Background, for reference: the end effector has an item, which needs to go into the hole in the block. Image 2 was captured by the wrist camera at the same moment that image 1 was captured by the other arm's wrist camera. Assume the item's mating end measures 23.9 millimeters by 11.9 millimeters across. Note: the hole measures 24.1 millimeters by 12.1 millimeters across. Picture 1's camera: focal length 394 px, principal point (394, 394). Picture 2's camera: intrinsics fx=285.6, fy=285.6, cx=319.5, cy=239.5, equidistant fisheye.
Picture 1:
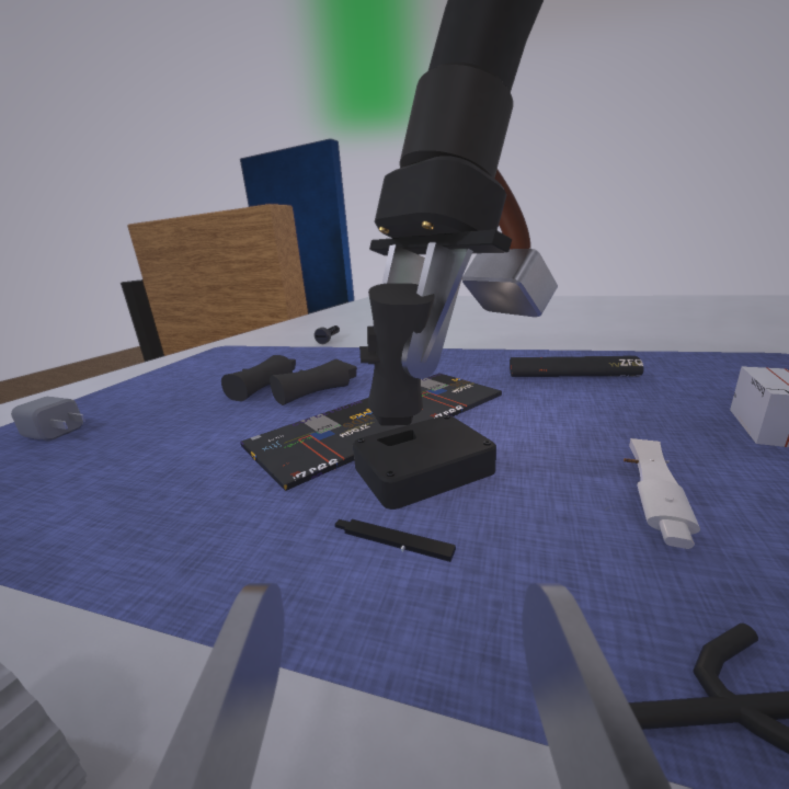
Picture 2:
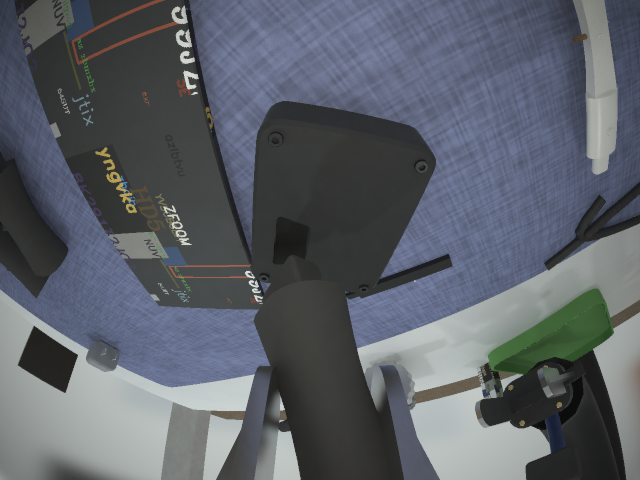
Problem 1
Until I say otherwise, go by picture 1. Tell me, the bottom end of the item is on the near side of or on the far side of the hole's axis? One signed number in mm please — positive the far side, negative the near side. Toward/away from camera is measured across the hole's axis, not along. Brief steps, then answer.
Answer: Picture 1: tip at (394, 418), hole at (398, 438)
Picture 2: tip at (290, 279), hole at (291, 244)
Let g be the gap along the axis, d the offset away from picture 1's camera, and s the offset to the right in picture 1
s ≈ -1.6 mm
In picture 1 it looks 11.3 mm out along the axis: 0.89 g + 0.46 d = 11.3
In picture 2 it looks 0.8 mm across the axis (right is positive): -0.9 d + 0.44 s = 0.8
Solving: g = 13.6 mm, d = -1.7 mm
Answer: -1.7

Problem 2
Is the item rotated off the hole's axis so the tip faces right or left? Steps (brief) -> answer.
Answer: Tip at (394, 418)
50 mm back along its center line: (398, 342)
If it were straight, that would be at (388, 333)
The difference has a component of 9.7 px right
At about 1.95 px/mm, that's 9.7 / 1.95 = 5.0 mm
Its tail end leans asin(5.0 / 50) = 6° that way, so its tip points left
Answer: left

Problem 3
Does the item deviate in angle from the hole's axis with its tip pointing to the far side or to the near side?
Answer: far side

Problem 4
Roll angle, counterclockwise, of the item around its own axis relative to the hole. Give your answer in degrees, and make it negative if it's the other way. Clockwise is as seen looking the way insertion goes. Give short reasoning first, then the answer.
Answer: Across its tip, its midline runs from (375, 419) to (413, 418)
Matched to the hole, that would run from (376, 423) to (411, 414)
So it's rolled about 19° clockwise
Answer: -19

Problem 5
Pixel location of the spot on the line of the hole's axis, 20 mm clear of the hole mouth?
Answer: (396, 407)

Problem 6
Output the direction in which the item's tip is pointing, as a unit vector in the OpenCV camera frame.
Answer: [-0.04, 0.80, 0.59]

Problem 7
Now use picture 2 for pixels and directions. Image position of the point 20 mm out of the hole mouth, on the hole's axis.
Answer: (287, 291)

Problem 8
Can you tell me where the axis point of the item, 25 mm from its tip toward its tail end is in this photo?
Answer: (310, 349)

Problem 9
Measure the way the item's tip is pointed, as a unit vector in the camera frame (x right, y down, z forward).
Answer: [-0.28, -0.72, 0.63]

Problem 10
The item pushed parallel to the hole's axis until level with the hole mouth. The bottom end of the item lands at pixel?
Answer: (293, 248)

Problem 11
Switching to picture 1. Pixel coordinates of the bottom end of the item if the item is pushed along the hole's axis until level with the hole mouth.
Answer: (396, 439)

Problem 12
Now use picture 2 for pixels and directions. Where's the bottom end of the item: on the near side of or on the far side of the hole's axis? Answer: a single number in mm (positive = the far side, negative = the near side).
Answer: 2.2

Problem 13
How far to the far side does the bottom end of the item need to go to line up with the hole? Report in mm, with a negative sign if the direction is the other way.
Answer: -2.2

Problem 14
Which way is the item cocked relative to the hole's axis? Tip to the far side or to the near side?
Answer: near side
